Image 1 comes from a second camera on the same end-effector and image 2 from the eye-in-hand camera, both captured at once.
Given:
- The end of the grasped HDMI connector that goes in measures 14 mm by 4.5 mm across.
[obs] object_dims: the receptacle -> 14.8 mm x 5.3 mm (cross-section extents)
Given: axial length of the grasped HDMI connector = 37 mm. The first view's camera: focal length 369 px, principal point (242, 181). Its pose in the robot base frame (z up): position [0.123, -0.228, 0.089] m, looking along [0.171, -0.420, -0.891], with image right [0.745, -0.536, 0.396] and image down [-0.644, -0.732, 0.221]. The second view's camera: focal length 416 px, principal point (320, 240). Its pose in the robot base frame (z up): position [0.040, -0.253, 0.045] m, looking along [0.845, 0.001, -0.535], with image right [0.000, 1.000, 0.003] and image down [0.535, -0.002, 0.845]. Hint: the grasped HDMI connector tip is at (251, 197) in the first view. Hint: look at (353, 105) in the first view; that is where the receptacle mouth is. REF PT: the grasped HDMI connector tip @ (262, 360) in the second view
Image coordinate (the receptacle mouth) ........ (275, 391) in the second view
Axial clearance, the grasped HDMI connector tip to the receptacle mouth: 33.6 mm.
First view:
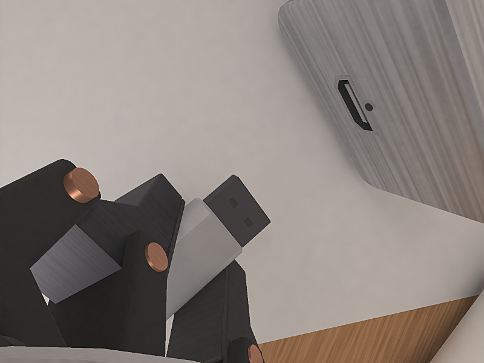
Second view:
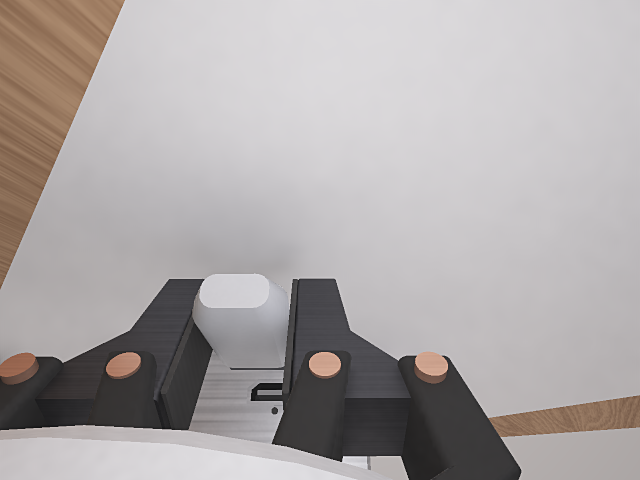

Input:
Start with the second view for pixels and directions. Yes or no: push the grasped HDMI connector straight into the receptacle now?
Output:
Yes. It's lined up and straight, so slide it straight in.

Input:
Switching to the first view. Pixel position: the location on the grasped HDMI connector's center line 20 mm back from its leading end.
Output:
(182, 257)

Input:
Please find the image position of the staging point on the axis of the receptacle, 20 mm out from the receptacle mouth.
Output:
(293, 158)

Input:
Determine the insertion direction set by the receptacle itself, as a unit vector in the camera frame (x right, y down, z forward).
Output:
[0.75, -0.64, 0.17]

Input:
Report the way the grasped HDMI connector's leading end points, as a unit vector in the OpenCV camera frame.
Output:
[0.75, -0.64, 0.17]

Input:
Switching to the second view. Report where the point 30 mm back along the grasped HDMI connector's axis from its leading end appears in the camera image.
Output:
(242, 309)

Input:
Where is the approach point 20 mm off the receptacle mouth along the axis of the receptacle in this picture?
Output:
(268, 374)

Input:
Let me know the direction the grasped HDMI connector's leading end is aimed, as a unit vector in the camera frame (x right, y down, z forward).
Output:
[0.00, 0.54, 0.84]

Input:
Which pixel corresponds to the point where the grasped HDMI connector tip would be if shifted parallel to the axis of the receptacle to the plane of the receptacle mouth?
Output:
(275, 392)

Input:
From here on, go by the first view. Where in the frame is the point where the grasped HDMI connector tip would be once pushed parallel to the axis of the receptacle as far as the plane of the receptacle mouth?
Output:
(354, 106)
